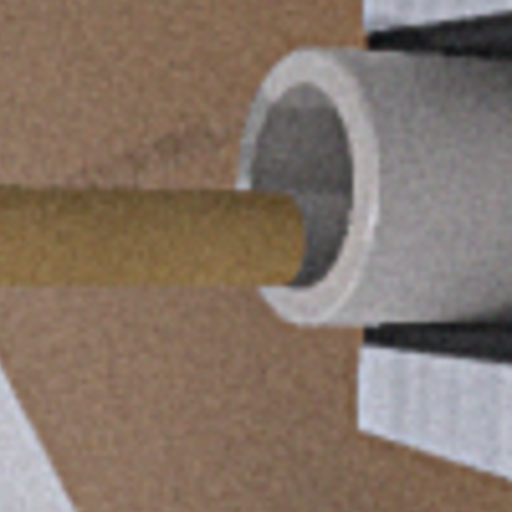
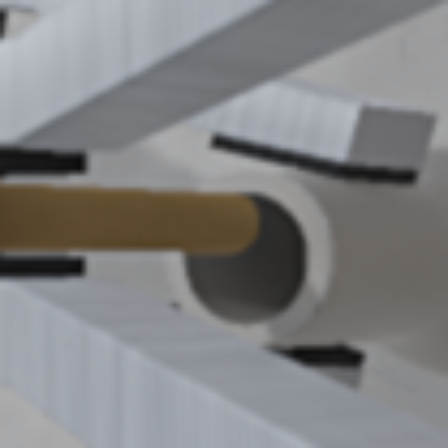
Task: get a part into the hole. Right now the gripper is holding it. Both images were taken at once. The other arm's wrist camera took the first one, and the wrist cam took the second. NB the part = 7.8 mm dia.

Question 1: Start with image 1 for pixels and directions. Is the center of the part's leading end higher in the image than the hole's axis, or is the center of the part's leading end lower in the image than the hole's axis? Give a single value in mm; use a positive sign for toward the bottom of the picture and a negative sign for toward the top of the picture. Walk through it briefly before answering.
Leading end at (280, 238), hole at (298, 186)
Gap along the axis ≈ 2.4 mm
Pushed straight in, it lands at (305, 238)
Its miss has a component of 52.4 px toward the bottom of the picture
Scale that way ≈ 11.95 px/mm
Offset = 52.4 / 11.95 = 4.4 mm
Answer: +4.4
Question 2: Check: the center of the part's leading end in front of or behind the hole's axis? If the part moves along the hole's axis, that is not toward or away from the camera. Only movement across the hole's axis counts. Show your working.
Image 1: leading end at (280, 238), hole at (298, 186)
Image 2: leading end at (230, 222), hole at (243, 258)
Let g be the gap along the axis, d the offset away from image 1's camera, and s the offset downward in image 1
s ≈ 4.4 mm
In image 1 it looks 1.4 mm out along the axis: 0.87 g + 0.5 d - 0.01 s = 1.4
In image 2 it looks 1.5 mm out along the axis: 0.56 g - 0.8 d - 0.22 s = 1.5
Solving: g = 2.4 mm, d = -1.4 mm
Answer: in front
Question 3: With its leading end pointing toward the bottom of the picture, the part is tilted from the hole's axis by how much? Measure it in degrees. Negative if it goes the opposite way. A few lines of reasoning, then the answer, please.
Leading end at (280, 238)
20 mm back along its center line: (54, 236)
If it were straight, that would be at (53, 237)
The difference has a component of 0.5 px toward the top of the picture
At about 12.9 px/mm, that's 0.5 / 12.9 = 0.0 mm
Its rear end leans asin(0.0 / 20) = 0° that way
Answer: 0
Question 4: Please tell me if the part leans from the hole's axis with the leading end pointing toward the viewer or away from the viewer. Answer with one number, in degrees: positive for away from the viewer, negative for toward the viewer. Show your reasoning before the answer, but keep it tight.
If it were straight, the part would be seen about 61° from end-on
It's seen about 61° from end-on
Its rear end leans 61 - 61 = 0°
Answer: 0
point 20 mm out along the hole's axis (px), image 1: (76, 181)
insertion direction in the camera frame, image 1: [0.93, 0.01, 0.38]
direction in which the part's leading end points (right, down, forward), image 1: [0.92, 0.02, 0.38]
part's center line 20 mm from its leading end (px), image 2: (124, 220)
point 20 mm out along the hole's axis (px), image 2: (139, 257)
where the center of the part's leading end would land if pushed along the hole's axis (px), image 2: (242, 223)
